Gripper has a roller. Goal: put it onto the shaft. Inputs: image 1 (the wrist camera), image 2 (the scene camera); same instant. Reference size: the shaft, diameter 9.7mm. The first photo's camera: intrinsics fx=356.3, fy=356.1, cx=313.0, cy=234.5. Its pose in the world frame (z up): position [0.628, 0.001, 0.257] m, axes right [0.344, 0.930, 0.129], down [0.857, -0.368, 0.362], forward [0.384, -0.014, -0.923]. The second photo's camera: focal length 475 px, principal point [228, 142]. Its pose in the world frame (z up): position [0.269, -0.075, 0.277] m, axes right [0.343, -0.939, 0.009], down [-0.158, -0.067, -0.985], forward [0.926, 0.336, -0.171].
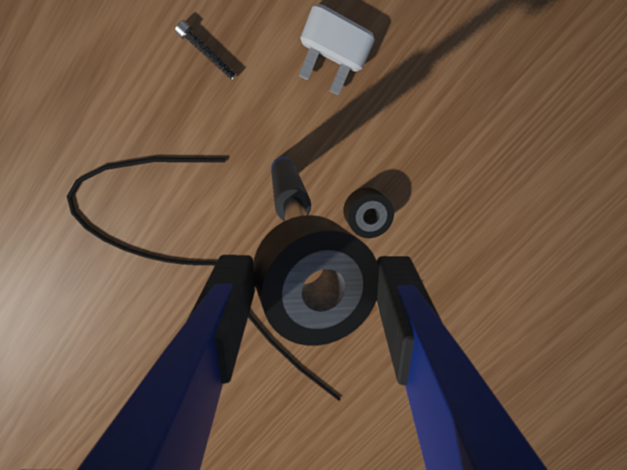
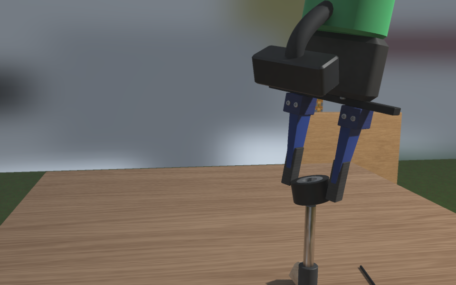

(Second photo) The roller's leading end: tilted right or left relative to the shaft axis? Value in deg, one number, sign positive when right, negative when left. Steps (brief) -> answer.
Leading end at [312, 200]
10 mm back along its center line: [311, 189]
If it were straight, that would be at [313, 189]
The difference has a component of 2.1 px left
At about 1.14 px/mm, that's 2.1 / 1.14 = 1.8 mm
Its rear end leans asin(1.8 / 10) = 10° that way, so its leading end points right
So: +10
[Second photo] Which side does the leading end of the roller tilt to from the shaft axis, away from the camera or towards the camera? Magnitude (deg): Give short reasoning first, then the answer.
If it were straight, the roller would be seen about 74° from end-on
It's seen about 75° from end-on
Its rear end leans 75 - 74 = 1° away from the camera, so its leading end points towards the camera
So: Towards, 1°
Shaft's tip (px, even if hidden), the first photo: [306, 255]
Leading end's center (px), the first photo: [305, 266]
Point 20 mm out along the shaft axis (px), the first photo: [314, 284]
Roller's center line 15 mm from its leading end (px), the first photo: [319, 284]
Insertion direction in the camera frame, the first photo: [-0.13, -0.36, 0.92]
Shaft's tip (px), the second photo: [310, 205]
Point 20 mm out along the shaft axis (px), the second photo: [311, 183]
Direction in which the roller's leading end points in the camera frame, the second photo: [0.17, 0.98, 0.12]
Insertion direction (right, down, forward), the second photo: [-0.01, 0.99, 0.17]
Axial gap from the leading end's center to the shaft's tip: 4.7 mm
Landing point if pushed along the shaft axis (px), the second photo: [312, 205]
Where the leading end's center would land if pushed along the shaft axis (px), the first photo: [303, 259]
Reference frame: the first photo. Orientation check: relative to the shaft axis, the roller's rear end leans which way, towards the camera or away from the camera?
Towards
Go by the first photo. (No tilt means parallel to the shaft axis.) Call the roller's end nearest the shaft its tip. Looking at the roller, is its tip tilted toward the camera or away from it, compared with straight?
away
